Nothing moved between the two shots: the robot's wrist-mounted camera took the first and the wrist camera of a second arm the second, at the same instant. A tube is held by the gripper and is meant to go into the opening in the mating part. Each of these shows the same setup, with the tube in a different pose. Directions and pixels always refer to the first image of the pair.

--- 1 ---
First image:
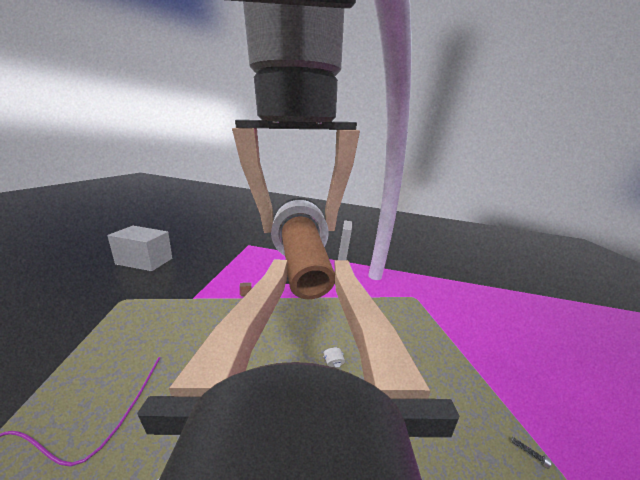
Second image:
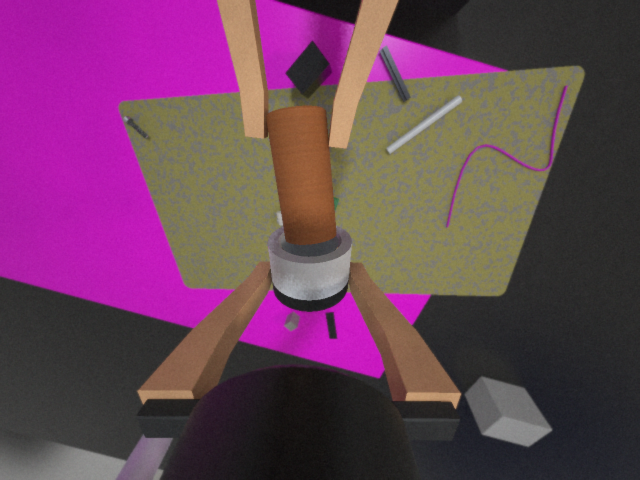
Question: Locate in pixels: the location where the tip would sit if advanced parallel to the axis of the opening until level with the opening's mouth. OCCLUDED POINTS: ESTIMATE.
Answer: (299, 230)

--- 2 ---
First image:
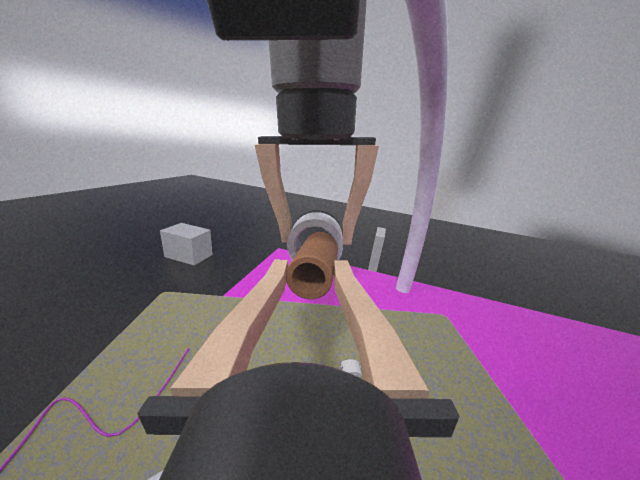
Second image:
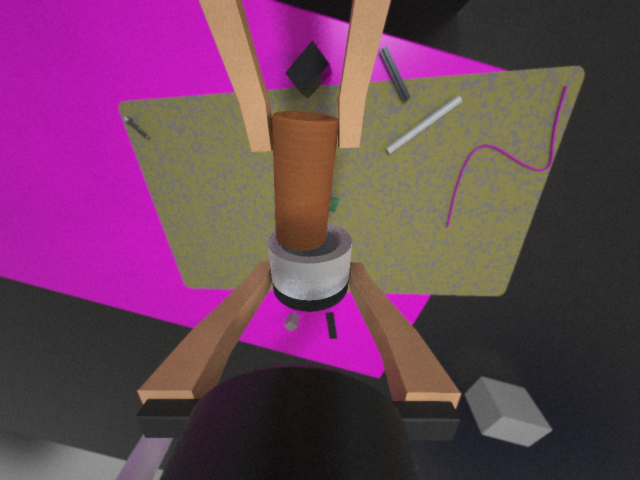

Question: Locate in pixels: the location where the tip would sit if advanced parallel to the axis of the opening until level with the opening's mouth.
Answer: (321, 247)

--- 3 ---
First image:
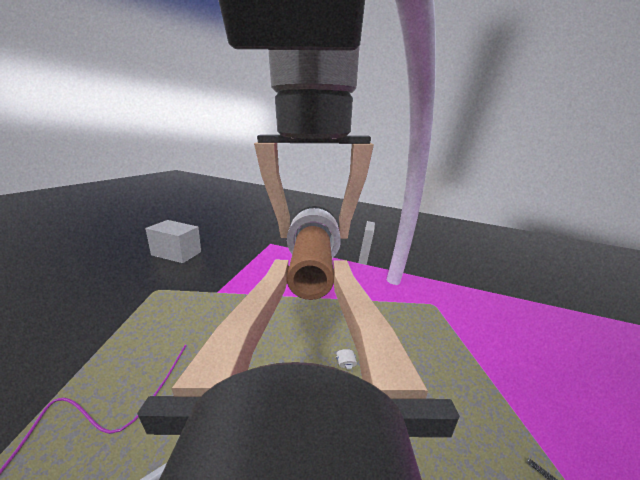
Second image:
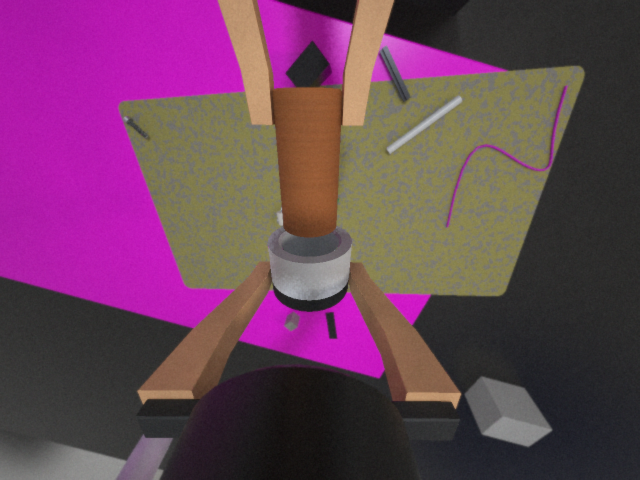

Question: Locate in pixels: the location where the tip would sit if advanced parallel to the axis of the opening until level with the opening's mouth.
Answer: (313, 237)
